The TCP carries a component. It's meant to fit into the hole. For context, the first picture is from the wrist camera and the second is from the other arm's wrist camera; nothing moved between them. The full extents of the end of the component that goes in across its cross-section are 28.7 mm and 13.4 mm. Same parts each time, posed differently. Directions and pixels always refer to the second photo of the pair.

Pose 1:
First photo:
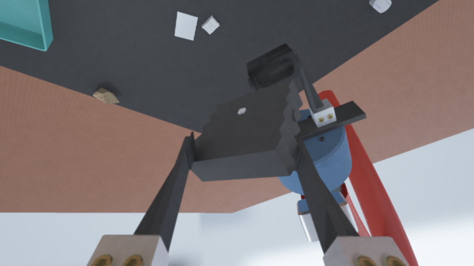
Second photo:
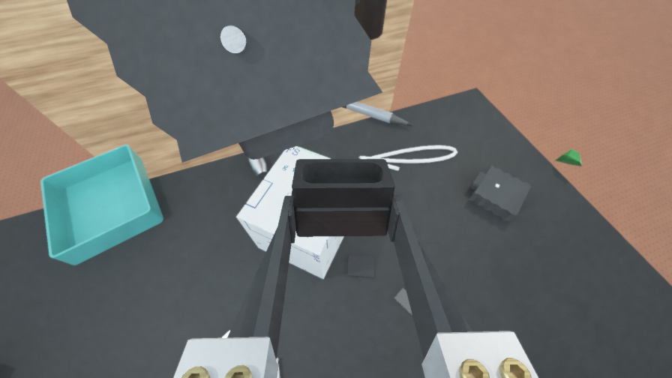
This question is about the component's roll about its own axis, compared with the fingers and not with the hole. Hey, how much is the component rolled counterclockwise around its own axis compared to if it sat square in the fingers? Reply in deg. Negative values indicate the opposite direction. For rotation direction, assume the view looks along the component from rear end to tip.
33

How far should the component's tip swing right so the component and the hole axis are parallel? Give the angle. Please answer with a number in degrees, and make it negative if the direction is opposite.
-19

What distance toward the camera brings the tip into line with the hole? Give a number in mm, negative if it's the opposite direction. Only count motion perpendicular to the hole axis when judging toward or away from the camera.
-4.6

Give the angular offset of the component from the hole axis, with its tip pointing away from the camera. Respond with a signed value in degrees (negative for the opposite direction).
-2

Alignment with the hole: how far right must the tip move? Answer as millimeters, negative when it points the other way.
16.7

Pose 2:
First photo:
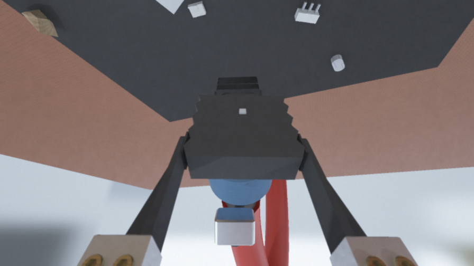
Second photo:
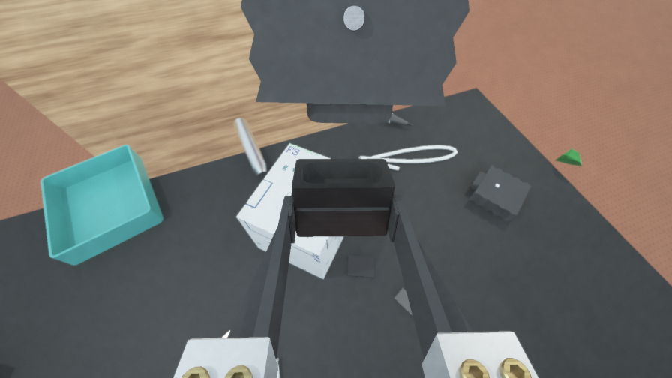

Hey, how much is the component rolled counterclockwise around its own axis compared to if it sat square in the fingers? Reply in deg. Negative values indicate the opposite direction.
0

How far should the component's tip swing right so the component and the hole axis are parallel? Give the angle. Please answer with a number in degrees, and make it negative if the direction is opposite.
0

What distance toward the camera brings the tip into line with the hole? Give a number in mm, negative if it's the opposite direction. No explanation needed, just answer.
9.0

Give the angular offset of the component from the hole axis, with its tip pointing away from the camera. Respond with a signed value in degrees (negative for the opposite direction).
0

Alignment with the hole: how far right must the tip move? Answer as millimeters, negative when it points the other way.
-1.5

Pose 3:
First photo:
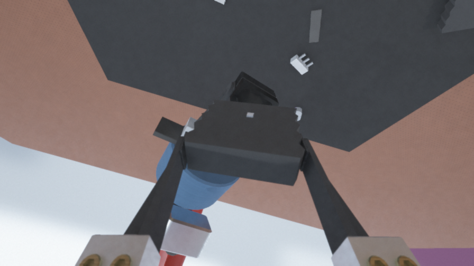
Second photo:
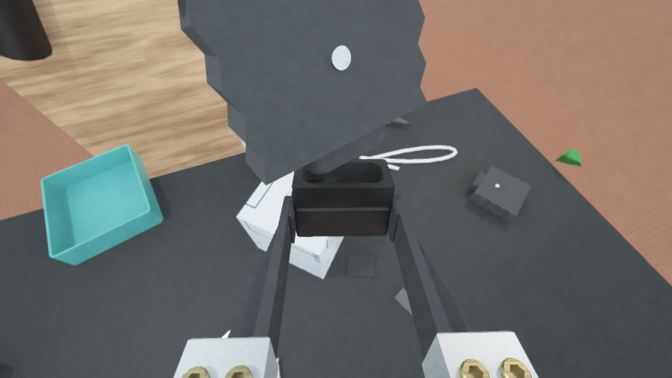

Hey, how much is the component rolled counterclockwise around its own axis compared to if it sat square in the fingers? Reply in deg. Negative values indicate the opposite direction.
-1

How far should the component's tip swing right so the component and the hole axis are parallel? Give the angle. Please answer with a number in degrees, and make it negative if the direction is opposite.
-14

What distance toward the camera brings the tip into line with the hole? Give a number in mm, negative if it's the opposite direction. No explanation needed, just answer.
-2.4

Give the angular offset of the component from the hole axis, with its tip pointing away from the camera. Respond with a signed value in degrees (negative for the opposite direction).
1

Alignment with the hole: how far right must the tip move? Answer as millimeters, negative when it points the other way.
-0.3

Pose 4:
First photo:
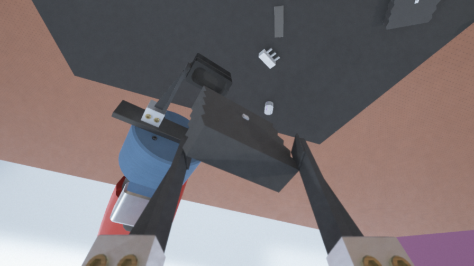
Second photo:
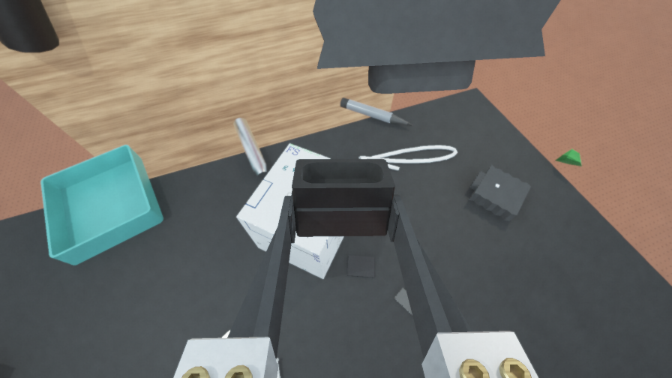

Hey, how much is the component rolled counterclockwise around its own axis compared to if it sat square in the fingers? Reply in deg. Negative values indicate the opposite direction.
-31

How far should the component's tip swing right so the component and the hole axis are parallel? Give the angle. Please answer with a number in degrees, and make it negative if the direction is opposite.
-5

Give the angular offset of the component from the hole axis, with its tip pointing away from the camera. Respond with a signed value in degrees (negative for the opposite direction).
-7

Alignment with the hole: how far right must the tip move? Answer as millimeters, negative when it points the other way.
-21.2
